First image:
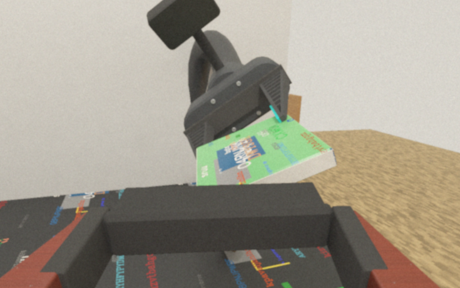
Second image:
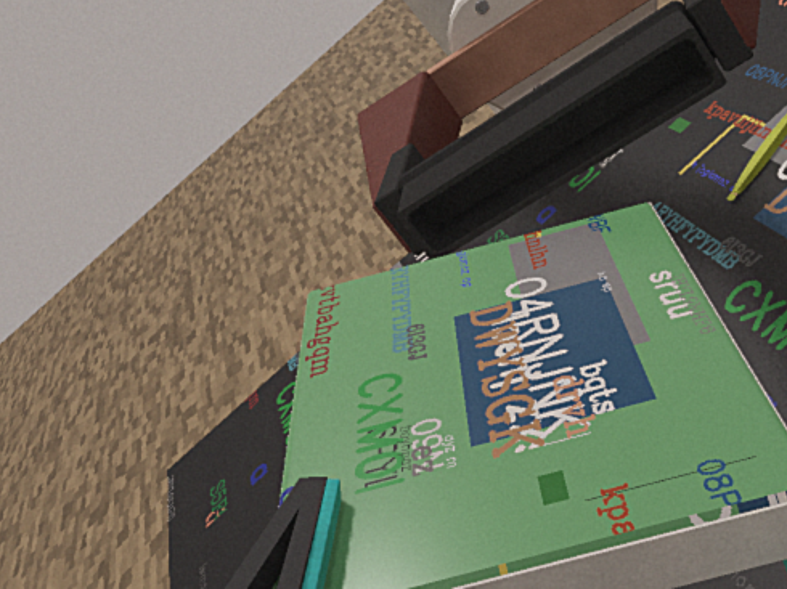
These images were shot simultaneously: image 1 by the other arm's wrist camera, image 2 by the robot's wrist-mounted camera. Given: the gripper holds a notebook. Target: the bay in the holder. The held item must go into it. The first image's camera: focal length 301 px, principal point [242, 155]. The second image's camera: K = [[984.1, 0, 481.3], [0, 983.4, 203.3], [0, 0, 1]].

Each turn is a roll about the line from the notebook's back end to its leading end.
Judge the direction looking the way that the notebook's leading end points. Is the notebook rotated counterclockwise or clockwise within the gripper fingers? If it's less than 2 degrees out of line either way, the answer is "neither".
counterclockwise

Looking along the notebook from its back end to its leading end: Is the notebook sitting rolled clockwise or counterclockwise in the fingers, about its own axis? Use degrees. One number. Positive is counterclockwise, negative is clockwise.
+14

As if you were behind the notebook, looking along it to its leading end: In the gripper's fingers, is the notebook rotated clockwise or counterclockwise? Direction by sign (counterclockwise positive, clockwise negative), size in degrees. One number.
+14

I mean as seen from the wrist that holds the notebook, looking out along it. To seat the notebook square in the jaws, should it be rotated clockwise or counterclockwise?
clockwise
